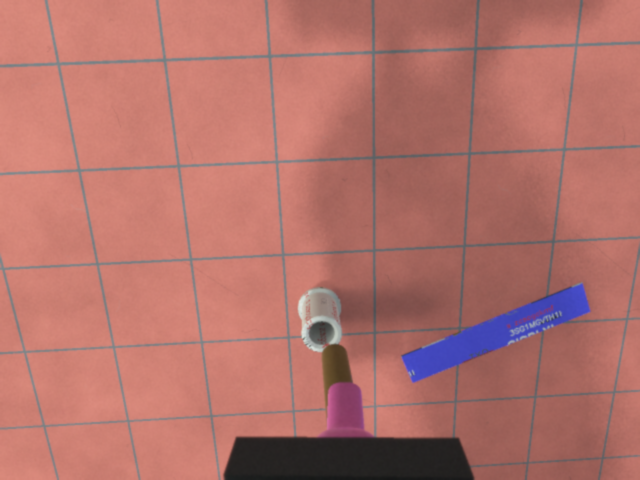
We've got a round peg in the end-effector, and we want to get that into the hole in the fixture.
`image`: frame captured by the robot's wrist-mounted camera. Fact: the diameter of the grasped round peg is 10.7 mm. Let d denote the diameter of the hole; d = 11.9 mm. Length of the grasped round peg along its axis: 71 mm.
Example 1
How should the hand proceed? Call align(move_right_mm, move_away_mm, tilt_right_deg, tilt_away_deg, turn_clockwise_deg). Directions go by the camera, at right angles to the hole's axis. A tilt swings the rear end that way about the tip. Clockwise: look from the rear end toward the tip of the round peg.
align(-4.3, -0.1, 0, 1, 0)
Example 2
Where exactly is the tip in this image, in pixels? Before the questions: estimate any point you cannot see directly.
(334, 353)
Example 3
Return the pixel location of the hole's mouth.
(321, 334)
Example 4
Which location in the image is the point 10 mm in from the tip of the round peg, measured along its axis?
(336, 367)
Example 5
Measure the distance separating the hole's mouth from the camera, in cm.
18.5 cm
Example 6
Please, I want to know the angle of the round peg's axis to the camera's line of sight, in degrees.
30
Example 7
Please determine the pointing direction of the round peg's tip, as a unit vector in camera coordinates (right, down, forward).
[-0.04, -0.24, 0.97]
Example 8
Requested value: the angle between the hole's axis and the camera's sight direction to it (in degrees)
28
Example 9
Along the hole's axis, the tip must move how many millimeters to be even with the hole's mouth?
16.9 mm
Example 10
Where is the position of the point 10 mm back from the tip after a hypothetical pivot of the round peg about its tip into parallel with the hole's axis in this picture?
(336, 367)
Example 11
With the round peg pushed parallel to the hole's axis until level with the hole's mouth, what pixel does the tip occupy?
(331, 333)
